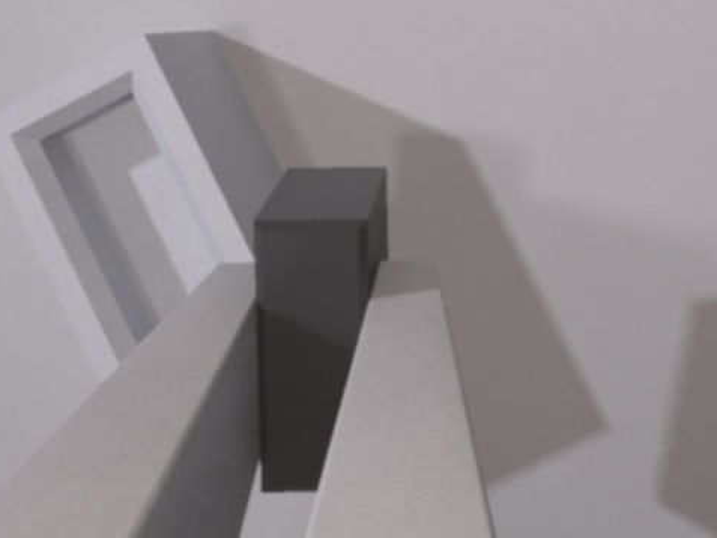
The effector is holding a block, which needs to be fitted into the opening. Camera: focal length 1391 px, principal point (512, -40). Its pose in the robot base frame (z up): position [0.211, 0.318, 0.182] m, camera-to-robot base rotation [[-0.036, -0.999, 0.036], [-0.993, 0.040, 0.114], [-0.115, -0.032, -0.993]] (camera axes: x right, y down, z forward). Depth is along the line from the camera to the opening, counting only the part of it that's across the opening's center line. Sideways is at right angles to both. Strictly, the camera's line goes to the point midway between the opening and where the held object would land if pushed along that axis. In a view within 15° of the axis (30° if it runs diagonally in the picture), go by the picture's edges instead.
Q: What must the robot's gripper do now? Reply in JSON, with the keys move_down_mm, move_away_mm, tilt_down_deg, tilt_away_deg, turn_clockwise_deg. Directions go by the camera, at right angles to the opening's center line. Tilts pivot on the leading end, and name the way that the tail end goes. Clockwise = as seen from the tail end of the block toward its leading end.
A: {"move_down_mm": -17.2, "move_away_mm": 19.9, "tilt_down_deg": -9, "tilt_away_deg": 3, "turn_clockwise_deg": -27}
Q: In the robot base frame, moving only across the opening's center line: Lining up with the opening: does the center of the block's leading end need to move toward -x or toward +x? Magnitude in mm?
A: 6.0 mm +x
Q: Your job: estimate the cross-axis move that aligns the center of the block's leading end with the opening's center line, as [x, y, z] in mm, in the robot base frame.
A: [6.0, 25.6, 0.0]
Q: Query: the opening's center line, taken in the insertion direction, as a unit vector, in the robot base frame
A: [0.00, 0.00, -1.00]
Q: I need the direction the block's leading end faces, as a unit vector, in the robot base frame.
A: [0.12, 0.11, -0.99]
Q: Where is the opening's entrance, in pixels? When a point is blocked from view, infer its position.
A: (131, 228)
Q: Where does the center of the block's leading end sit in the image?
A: (341, 283)
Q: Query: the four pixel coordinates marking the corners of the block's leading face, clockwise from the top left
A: (297, 173), (379, 172), (383, 391), (303, 392)
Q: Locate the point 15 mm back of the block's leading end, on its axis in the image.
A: (323, 330)
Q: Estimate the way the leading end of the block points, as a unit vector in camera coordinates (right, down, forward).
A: [0.00, -0.09, 1.00]
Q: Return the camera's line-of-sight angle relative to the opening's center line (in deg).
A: 23
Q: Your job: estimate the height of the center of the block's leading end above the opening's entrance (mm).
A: 3.5
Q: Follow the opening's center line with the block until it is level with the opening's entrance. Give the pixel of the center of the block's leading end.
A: (348, 277)
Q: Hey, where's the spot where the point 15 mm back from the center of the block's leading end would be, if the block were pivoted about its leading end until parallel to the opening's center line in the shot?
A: (305, 312)
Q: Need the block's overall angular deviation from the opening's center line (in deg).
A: 10
